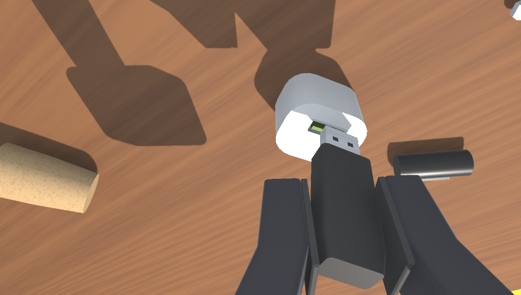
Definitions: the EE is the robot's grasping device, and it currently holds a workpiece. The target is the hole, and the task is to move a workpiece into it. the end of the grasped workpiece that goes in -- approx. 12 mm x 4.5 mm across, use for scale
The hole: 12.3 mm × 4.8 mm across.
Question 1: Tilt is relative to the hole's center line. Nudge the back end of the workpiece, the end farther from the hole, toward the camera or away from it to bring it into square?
Away from it
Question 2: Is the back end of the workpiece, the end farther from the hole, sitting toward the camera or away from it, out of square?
Toward the camera
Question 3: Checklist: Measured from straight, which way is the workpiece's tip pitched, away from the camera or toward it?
The tip is pitched 4° away from the camera.
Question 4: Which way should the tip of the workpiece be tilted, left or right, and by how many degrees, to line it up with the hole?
Left, 5 degrees
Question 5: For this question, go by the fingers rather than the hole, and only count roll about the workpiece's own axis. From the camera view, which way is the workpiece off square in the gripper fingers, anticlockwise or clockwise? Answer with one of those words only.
clockwise
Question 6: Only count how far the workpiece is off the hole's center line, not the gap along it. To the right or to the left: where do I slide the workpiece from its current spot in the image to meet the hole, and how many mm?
To the left, 4 mm
